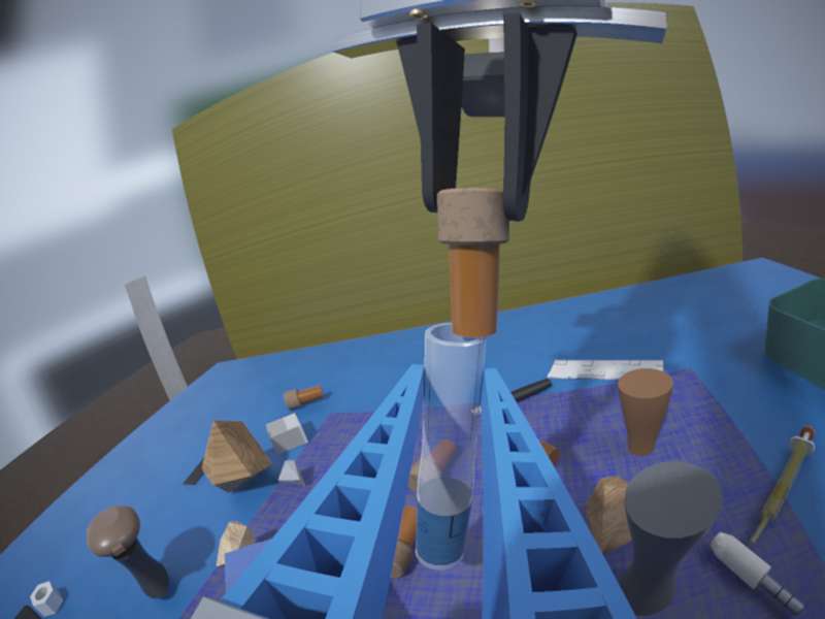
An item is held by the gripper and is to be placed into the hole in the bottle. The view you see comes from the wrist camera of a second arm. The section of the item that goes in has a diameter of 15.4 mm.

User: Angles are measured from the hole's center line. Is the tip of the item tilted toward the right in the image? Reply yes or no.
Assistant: yes
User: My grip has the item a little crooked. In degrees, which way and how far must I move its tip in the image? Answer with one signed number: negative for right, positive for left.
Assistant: 3°
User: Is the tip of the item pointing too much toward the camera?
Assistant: Yes
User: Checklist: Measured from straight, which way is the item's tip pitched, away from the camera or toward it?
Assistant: The tip is pitched 4° toward the camera.
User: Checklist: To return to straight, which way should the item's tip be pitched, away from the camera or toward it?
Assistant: The tip should be pitched 4° away from the camera.
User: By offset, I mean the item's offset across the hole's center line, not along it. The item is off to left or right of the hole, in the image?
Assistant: Right
